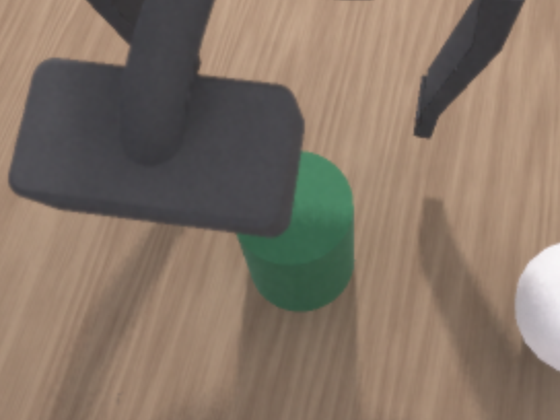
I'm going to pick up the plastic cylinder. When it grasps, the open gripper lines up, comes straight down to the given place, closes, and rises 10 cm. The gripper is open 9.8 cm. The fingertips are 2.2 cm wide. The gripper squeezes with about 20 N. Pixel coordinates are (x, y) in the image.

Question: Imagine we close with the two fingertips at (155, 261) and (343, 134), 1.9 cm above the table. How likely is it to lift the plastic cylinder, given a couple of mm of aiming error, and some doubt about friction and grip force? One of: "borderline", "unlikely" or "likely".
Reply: unlikely
